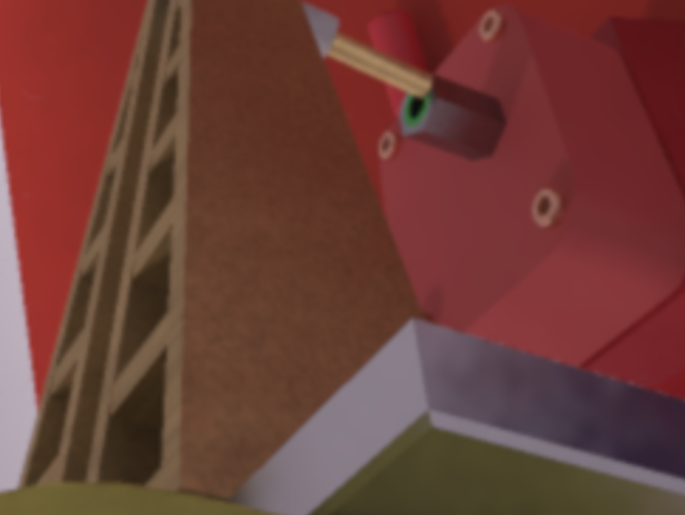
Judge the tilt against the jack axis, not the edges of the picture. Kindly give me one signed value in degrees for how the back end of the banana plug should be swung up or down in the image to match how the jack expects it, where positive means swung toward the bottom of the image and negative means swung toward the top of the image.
+4°
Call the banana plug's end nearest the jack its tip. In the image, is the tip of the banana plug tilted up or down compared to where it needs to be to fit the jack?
down
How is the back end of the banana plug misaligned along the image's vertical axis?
Tilted up
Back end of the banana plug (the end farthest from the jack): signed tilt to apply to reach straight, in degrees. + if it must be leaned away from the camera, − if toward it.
-8°
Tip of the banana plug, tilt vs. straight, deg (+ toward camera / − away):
8°
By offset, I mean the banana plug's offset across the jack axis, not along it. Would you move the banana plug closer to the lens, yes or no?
No
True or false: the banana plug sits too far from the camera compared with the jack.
False
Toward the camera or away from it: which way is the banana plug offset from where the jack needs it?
Toward
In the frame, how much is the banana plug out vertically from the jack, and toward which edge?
3.1 mm, toward the top edge
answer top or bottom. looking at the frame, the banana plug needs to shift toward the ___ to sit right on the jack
bottom
